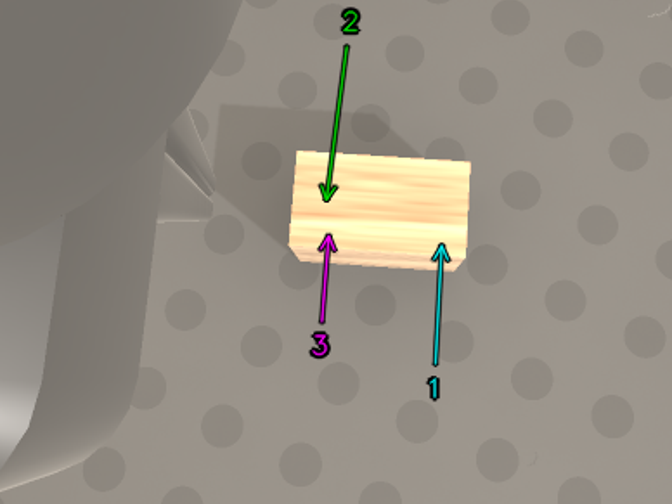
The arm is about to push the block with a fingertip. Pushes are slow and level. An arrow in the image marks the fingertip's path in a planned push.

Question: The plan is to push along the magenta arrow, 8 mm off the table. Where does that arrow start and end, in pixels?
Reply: From [321, 321] to [328, 236]

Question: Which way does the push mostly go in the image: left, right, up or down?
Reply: up

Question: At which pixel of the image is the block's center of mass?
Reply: [379, 214]

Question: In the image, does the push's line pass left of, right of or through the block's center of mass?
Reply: Left of it

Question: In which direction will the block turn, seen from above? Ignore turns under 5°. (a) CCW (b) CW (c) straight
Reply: b
